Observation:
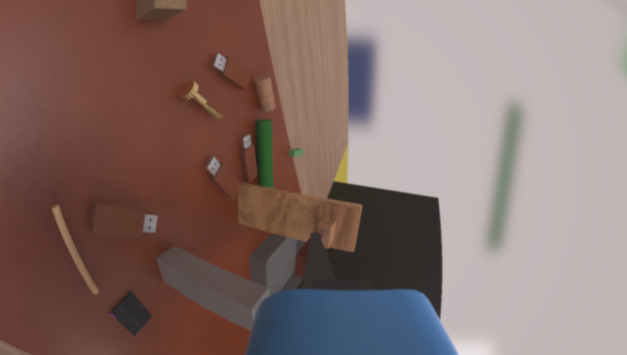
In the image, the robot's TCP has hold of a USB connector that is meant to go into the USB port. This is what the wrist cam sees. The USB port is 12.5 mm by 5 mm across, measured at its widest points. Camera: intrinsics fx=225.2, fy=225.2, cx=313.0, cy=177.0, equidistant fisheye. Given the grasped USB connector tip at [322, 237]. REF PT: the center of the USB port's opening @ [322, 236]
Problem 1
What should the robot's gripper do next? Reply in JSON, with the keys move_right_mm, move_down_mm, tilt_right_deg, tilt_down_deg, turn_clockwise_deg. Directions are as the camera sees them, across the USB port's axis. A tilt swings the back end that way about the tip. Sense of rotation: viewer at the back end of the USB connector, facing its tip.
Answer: {"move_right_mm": 0.0, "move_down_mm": 0.0, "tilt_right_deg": 0, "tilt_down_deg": 0, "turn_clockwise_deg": 0}
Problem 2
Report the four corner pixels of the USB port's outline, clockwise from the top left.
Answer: [320, 229], [326, 230], [324, 244], [318, 242]
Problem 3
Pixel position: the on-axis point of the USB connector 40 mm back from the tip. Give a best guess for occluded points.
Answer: [305, 260]
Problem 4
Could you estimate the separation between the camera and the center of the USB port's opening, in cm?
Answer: 18.5 cm
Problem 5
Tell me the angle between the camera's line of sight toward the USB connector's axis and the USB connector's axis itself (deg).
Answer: 29 deg
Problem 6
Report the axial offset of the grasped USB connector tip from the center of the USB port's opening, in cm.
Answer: 0.0 cm
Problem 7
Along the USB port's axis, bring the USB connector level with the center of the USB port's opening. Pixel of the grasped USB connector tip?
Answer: [322, 236]
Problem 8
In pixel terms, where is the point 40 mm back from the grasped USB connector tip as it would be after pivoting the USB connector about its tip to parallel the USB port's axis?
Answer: [305, 260]
